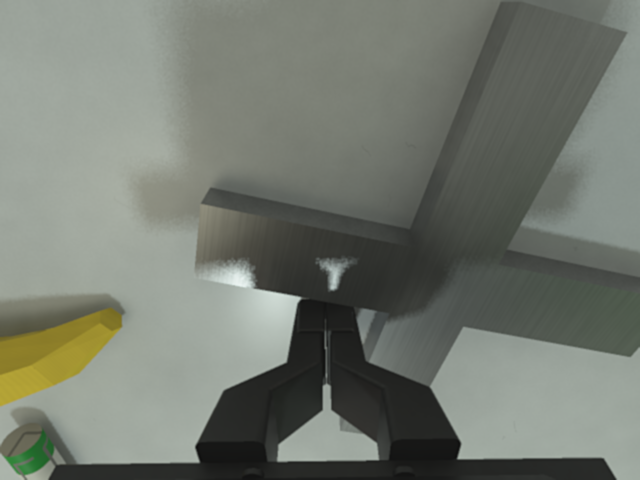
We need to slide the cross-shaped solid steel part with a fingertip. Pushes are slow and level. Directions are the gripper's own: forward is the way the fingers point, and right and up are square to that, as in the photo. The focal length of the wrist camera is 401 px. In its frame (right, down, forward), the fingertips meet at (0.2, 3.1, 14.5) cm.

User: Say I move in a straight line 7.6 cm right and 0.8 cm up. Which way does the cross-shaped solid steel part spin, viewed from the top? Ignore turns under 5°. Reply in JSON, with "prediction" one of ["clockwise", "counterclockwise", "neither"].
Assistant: {"prediction": "counterclockwise"}

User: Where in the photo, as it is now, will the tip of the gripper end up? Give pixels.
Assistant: (541, 305)

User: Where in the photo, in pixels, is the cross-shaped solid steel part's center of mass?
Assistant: (437, 279)

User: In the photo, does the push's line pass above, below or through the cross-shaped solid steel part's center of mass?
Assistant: Below it
